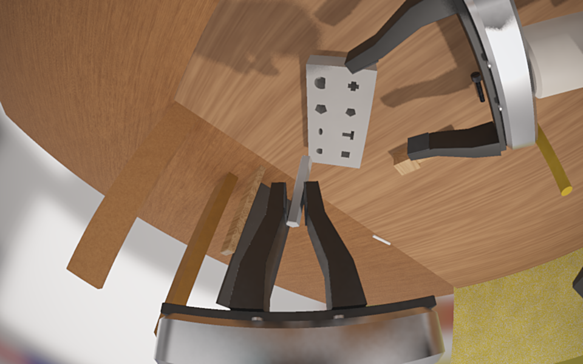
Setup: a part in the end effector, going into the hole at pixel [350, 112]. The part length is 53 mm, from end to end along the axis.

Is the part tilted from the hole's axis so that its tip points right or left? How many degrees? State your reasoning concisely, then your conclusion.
Tip at [306, 158]
50 mm back along its center line: [292, 220]
If it were straight, that would be at [290, 217]
The difference has a component of 2.1 px right
At about 1.62 px/mm, that's 2.1 / 1.62 = 1.3 mm
Its back end leans asin(1.3 / 50) = 1° that way, so its tip points left
Answer: 1° left
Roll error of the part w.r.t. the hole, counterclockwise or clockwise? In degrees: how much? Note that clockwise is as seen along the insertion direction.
Unclear from this view: probably between 19° clockwise and 12° counterclockwise. A closer look or another angle would help.
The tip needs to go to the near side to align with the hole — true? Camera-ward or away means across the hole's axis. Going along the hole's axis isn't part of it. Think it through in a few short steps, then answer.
Tip at [306, 158], hole at [350, 112]
Gap along the axis ≈ 71.5 mm
Pushed straight in, it lands at [320, 104]
Its miss has a component of 2.3 px to the near side
Scale that way ≈ 0.87 px/mm
Offset = 2.3 / 0.87 = 2.6 mm
Answer: no
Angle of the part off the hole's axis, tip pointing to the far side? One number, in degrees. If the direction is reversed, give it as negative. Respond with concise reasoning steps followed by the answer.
Tip at [306, 158]
50 mm back along its center line: [292, 220]
If it were straight, that would be at [290, 217]
The difference has a component of 3.1 px to the far side
At about 0.78 px/mm, that's 3.1 / 0.78 = 4.0 mm
Its back end leans asin(4.0 / 50) = 5° that way, so its tip points to the near side
Answer: -5
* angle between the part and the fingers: 17°
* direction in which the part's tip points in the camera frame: [0.20, -0.82, 0.53]
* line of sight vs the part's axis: 52°
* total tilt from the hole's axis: 5°
